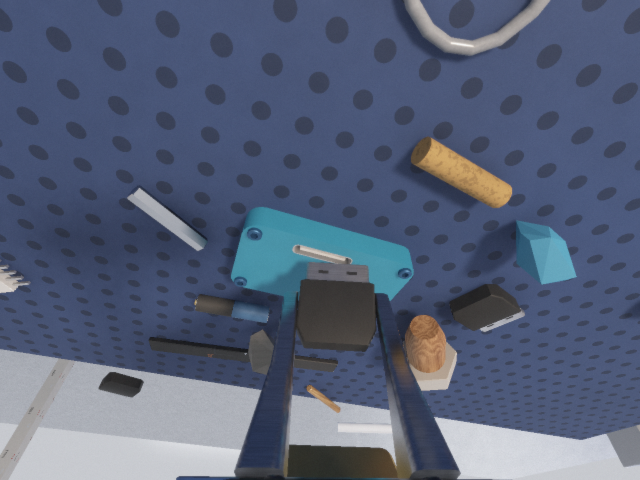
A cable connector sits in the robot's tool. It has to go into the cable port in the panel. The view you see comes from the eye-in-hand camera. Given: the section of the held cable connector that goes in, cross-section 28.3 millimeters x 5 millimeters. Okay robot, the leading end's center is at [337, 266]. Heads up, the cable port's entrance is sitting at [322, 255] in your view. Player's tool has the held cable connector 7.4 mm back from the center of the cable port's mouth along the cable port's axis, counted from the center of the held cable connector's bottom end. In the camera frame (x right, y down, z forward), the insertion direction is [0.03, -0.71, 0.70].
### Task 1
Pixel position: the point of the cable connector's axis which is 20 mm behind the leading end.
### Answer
[336, 306]

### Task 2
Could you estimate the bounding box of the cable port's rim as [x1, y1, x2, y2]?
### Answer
[293, 245, 351, 265]

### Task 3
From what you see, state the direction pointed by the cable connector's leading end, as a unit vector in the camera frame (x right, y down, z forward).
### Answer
[0.06, -0.80, 0.59]

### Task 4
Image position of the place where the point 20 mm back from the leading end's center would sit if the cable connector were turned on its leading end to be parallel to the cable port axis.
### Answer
[337, 303]

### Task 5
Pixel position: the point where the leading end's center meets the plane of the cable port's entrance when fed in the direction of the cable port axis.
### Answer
[337, 254]

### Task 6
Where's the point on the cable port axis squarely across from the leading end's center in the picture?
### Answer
[322, 267]

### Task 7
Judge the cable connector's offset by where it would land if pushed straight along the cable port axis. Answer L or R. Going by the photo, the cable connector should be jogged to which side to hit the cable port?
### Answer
L

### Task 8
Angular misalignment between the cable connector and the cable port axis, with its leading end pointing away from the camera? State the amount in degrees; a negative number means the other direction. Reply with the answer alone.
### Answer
-8

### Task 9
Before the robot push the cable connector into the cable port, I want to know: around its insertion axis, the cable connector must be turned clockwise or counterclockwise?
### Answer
Clockwise

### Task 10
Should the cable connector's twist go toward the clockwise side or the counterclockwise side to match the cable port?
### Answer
clockwise

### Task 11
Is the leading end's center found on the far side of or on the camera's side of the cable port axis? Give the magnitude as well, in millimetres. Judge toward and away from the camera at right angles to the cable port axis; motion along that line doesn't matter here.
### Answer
1 mm to the camera's side

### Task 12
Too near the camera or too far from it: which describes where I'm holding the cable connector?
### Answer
Too near the camera.

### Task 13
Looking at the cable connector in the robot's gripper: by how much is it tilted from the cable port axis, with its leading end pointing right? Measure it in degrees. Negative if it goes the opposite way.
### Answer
2

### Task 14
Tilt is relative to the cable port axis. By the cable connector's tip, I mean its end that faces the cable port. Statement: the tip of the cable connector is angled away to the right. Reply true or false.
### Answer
true
